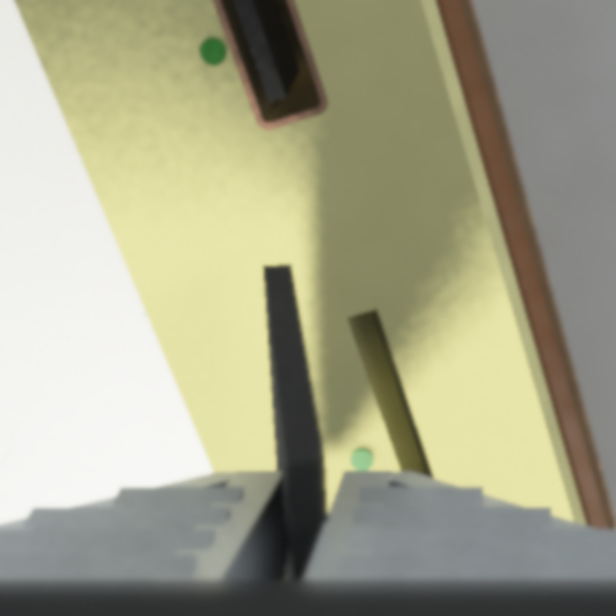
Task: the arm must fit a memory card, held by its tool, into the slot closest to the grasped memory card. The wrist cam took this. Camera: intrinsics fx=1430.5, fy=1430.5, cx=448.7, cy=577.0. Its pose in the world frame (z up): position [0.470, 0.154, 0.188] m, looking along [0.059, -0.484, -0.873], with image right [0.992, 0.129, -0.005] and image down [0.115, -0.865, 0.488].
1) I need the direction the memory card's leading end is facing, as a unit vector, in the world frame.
[-0.16, 0.02, -0.99]
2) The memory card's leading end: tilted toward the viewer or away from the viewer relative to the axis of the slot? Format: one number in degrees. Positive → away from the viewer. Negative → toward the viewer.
-0.8
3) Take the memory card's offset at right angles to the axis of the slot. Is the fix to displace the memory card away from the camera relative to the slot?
Yes
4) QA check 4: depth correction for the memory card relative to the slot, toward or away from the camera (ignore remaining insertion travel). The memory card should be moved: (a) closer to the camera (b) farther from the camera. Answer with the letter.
b
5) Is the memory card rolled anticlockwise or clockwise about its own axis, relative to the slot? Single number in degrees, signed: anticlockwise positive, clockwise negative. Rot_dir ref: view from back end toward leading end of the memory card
-16.9
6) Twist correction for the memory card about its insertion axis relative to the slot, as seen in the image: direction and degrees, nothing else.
counterclockwise 16.9°
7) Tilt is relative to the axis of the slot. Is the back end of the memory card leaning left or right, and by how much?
Right, 9.3°
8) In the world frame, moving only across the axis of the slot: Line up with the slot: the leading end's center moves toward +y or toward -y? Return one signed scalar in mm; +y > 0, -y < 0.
-5
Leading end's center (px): [286, 413]
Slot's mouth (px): [407, 445]
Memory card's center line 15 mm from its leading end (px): [298, 506]
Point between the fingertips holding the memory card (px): [315, 507]
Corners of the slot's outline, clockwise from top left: [346, 317], [377, 308], [463, 562], [435, 570]
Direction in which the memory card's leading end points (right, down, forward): [-0.15, -0.52, 0.84]
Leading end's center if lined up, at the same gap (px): [404, 491]
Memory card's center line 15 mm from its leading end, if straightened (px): [263, 498]
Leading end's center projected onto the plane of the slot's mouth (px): [297, 371]
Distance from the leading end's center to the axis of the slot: 11 mm
